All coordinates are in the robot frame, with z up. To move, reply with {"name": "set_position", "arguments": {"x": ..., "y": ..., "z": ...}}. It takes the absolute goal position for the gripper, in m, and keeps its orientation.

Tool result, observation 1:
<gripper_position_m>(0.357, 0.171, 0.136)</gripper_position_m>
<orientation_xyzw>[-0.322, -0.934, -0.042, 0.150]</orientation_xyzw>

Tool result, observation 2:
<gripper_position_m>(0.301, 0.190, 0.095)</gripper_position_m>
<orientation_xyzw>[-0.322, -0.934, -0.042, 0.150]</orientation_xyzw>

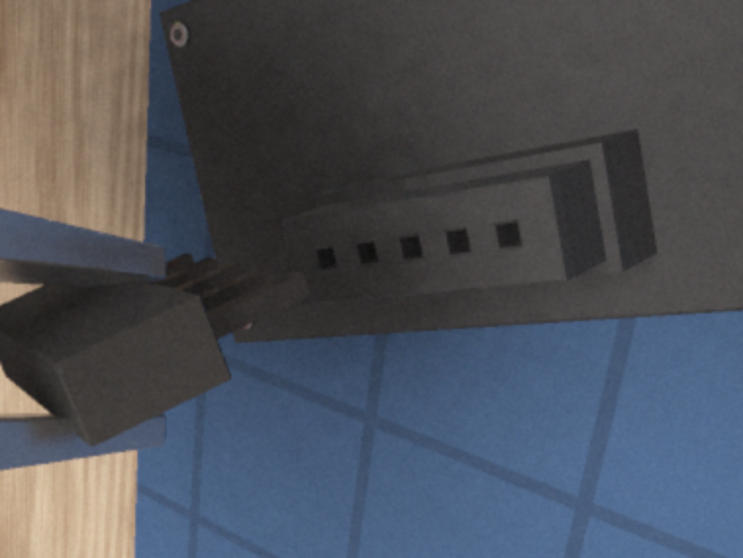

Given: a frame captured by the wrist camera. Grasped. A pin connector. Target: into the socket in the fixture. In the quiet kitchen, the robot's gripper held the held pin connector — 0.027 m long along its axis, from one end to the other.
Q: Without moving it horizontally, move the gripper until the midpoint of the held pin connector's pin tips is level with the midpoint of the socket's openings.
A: {"name": "set_position", "arguments": {"x": 0.301, "y": 0.190, "z": 0.043}}
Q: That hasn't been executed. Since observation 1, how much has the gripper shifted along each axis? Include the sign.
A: (-0.056, 0.019, -0.041)
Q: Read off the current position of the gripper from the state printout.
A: (0.301, 0.190, 0.095)
